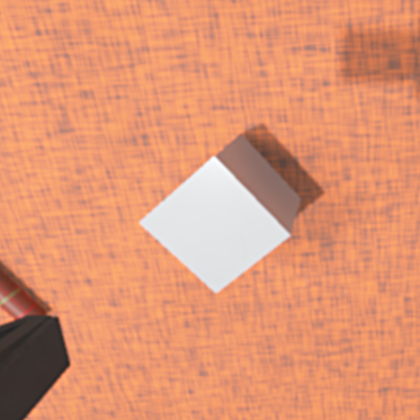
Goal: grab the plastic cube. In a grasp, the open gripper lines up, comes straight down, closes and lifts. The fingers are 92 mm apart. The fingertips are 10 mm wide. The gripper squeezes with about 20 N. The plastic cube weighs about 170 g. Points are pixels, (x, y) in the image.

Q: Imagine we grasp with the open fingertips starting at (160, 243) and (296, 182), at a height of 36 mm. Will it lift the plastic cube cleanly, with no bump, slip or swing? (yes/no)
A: yes
